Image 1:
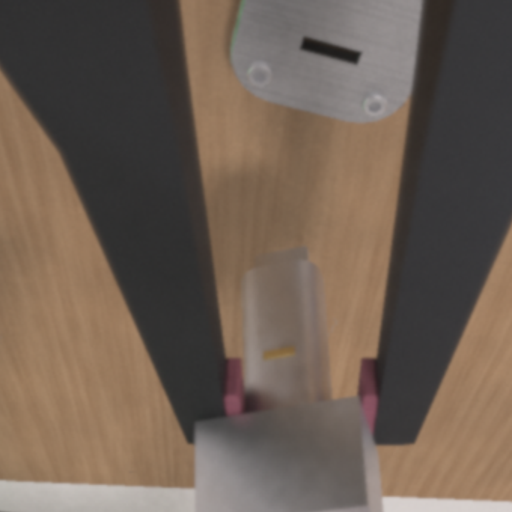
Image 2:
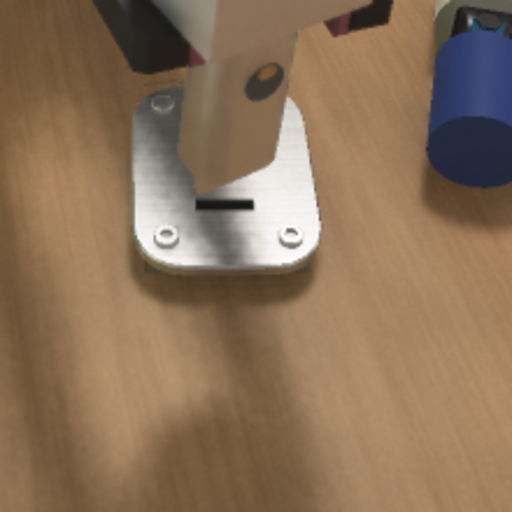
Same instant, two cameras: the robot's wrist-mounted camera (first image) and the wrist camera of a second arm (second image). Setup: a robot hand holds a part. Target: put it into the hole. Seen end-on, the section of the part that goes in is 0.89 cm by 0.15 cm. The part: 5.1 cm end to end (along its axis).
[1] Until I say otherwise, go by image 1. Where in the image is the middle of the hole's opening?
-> (330, 50)

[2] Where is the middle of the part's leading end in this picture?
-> (281, 253)

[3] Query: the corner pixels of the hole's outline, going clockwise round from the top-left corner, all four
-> (304, 37), (360, 53), (356, 63), (301, 48)

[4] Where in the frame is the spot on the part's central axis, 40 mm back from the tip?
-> (292, 472)

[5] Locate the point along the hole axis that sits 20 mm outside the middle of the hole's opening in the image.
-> (332, 143)

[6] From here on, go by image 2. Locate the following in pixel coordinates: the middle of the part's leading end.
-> (222, 180)

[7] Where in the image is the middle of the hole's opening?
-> (225, 204)

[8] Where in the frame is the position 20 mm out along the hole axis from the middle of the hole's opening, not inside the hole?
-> (231, 119)

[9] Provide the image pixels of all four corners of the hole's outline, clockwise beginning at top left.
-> (196, 200), (252, 199), (253, 209), (197, 209)

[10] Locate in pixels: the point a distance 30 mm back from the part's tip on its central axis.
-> (246, 16)

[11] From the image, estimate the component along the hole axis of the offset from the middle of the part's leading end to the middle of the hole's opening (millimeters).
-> 26.4 mm

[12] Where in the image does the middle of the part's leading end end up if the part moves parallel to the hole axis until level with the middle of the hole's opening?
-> (214, 297)

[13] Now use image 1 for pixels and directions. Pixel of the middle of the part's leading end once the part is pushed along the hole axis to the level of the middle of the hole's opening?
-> (283, 134)

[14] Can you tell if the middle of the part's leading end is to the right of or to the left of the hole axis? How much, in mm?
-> left, 8.0 mm

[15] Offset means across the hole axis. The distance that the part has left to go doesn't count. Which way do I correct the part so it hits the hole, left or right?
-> right

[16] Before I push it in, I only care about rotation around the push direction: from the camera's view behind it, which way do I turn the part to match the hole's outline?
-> Clockwise

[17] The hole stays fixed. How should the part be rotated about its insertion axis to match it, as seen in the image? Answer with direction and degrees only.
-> clockwise 30 degrees

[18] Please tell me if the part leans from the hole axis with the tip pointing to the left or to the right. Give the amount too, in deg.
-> left, 3°

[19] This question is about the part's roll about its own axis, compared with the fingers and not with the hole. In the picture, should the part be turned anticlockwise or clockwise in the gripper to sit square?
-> clockwise

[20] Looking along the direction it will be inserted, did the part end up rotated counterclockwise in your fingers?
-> Yes

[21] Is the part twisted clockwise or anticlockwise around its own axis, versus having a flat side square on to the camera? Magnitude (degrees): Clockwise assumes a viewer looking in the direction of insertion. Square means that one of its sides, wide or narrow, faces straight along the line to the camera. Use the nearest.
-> anticlockwise, 13°

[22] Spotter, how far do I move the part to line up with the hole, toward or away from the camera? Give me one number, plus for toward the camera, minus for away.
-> +16.4 mm

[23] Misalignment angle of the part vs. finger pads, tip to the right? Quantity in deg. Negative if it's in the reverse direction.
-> -3
